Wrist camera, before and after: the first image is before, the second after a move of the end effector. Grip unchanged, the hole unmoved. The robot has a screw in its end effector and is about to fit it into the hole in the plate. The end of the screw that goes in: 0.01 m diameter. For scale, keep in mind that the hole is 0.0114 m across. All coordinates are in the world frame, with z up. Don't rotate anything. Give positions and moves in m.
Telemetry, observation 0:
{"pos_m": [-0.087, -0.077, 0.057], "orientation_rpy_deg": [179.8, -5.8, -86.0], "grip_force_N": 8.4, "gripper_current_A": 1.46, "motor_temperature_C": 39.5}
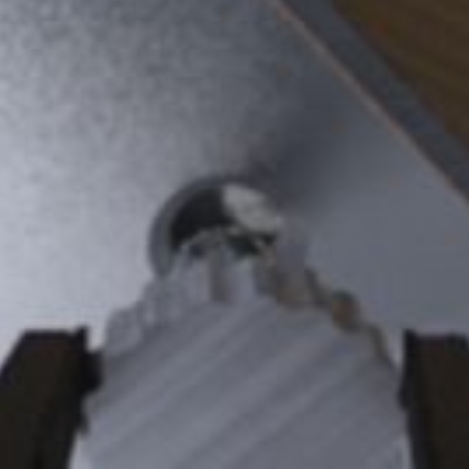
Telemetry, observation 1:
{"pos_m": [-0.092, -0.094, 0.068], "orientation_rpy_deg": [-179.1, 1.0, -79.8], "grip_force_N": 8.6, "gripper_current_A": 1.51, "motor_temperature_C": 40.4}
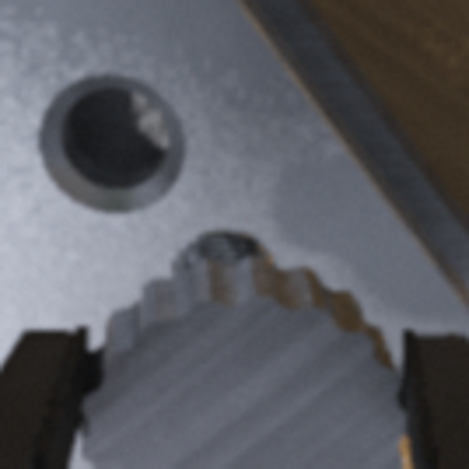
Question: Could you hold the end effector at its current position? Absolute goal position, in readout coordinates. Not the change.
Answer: [-0.092, -0.094, 0.068]
